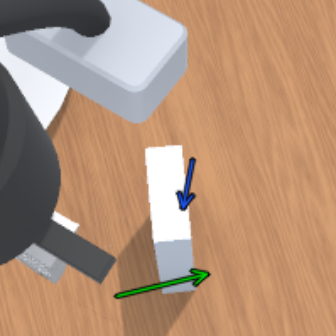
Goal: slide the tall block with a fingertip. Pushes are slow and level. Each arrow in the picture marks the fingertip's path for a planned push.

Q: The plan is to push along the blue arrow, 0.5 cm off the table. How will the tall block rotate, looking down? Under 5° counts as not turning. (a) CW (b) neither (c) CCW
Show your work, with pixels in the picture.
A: The push goes from (192, 159) to (183, 207).
In the picture, it goes mostly down.
The center of mass is at (171, 222). Projected to the push's height, it's at (174, 246).
The push's line passes through the center of mass.
Pushing down, through the center of mass, slides it with almost no turn.
Answer: b
